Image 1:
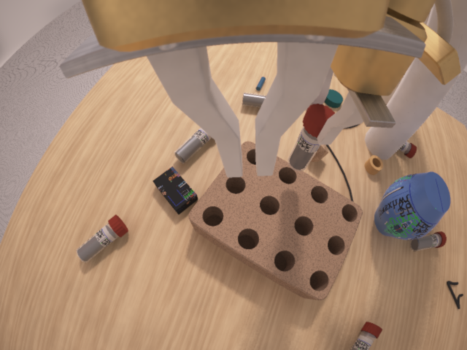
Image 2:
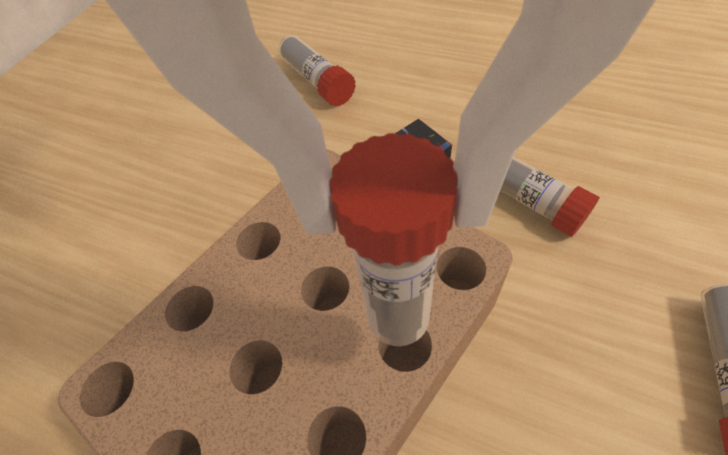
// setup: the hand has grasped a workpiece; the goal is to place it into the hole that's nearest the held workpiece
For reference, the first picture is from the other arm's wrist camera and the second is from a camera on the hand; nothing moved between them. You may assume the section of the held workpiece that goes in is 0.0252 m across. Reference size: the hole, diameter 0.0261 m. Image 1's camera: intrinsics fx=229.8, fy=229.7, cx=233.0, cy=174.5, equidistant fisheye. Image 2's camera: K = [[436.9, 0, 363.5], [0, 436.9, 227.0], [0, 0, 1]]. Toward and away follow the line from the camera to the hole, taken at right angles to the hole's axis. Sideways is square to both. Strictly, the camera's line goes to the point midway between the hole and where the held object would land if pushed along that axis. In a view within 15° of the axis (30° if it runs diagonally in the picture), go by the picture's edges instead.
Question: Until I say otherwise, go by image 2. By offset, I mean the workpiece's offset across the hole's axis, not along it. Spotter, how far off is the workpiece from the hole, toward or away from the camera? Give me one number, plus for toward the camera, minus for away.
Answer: +1.7 mm
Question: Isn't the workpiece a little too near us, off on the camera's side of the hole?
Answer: Yes
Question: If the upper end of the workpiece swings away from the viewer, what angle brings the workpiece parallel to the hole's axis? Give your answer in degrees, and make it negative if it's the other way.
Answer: 0
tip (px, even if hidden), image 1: (297, 162)
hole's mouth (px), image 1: (287, 175)
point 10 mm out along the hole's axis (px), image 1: (289, 172)
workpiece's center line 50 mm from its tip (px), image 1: (310, 138)
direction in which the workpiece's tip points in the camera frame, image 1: [-0.05, 0.45, 0.89]
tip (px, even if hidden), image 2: (398, 316)
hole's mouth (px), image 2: (404, 344)
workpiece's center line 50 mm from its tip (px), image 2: (395, 255)
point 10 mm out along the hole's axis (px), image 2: (404, 337)
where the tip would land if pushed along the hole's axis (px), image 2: (399, 348)
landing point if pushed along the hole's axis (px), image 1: (289, 177)
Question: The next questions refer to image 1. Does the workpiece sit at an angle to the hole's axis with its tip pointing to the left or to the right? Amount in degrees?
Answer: 0 degrees
